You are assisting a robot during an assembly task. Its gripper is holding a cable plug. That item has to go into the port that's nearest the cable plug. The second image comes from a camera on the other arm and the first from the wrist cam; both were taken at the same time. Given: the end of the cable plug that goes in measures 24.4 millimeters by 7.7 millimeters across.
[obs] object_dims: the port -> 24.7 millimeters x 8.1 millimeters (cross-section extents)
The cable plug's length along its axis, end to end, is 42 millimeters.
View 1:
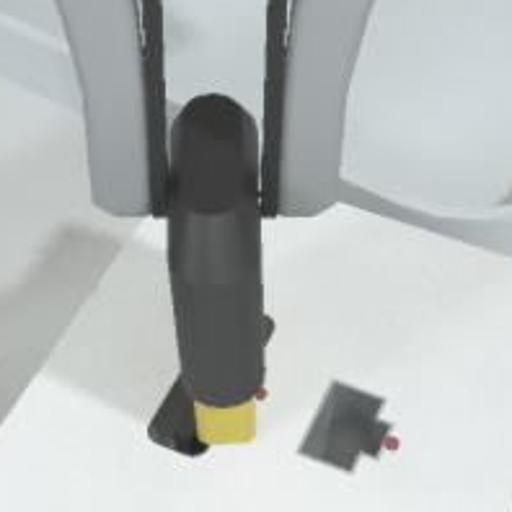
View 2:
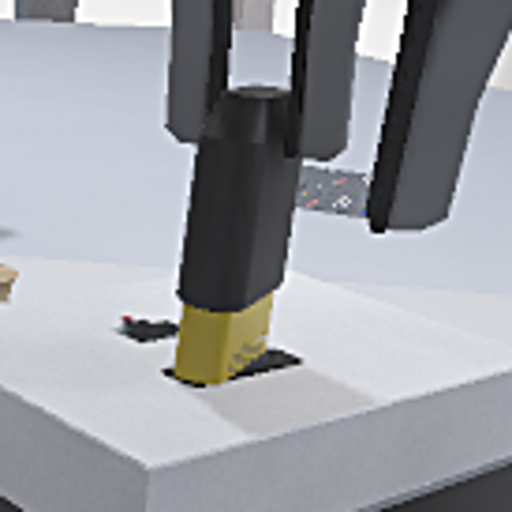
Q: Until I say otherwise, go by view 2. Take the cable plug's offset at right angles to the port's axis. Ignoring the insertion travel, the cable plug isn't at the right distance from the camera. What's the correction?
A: Move it farther from the camera.

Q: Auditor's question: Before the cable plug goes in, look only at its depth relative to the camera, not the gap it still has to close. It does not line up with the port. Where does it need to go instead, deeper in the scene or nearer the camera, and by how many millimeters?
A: Deeper in the scene, 0.6 mm

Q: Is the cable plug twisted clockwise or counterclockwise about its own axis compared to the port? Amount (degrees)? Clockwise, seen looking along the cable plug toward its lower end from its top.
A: Counterclockwise, 25.5 degrees

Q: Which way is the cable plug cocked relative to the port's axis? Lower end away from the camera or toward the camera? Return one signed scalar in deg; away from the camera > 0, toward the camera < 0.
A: -1.4

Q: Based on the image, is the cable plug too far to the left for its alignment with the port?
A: Yes

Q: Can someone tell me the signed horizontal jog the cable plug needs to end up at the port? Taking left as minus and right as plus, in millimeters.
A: +2.1 mm
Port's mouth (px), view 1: [213, 376]
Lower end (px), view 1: [226, 366]
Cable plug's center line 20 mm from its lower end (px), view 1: [220, 274]
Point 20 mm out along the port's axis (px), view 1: [210, 281]
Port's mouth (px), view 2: [234, 366]
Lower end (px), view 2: [221, 362]
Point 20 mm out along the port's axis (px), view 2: [247, 240]
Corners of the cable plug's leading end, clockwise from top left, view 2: [168, 375], [223, 338], [268, 349], [217, 388]
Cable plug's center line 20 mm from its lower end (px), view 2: [239, 236]
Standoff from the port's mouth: 0.6 mm
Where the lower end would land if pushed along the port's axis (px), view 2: [220, 366]
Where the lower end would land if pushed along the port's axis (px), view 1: [226, 369]

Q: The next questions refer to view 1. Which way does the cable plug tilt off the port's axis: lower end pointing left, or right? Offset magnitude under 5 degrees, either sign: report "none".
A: none

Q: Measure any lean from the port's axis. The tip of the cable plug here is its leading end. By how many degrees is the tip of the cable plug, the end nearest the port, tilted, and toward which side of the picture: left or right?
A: 1.7° to the right
